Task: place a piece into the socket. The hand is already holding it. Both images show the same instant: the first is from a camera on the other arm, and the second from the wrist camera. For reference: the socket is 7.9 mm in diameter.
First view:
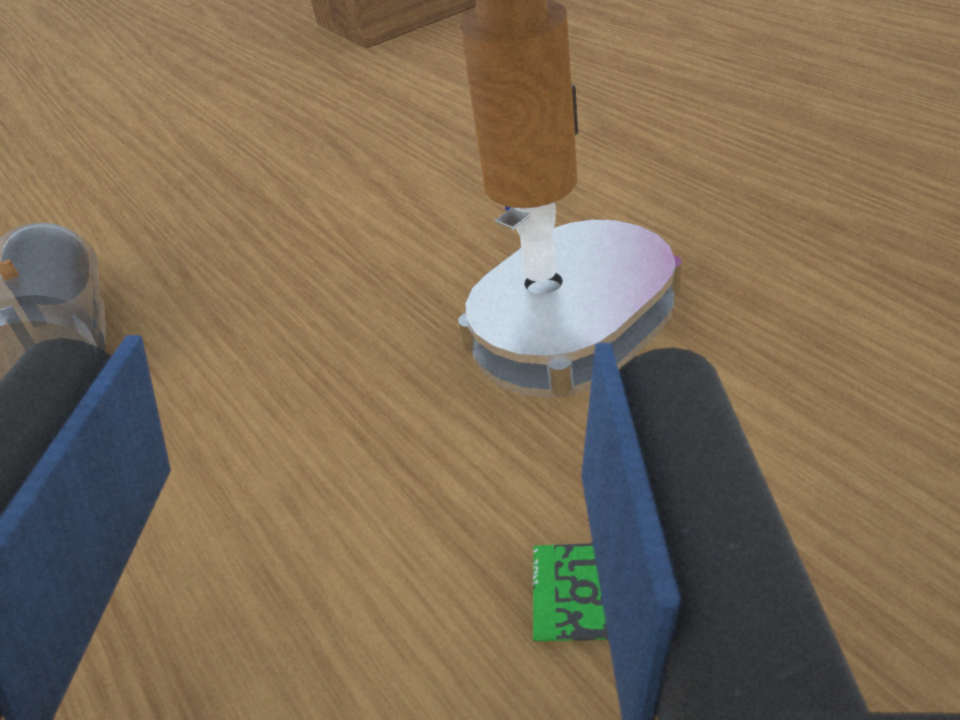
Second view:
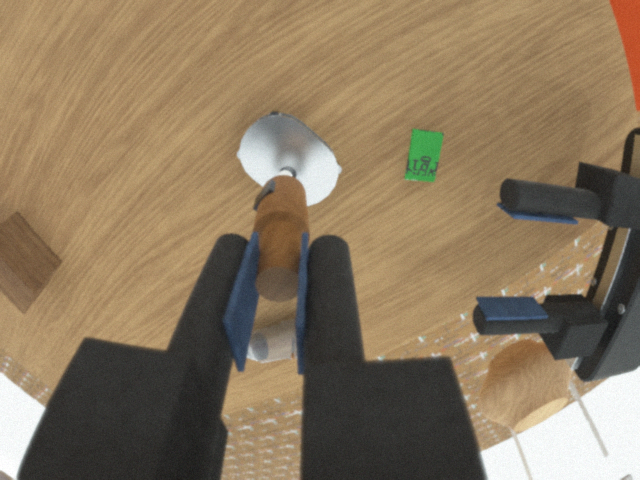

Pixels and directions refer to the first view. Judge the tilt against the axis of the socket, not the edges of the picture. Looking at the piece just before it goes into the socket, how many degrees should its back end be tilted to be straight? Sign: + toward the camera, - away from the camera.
-2°

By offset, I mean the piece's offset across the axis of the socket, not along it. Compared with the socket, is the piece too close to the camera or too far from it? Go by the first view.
Too far
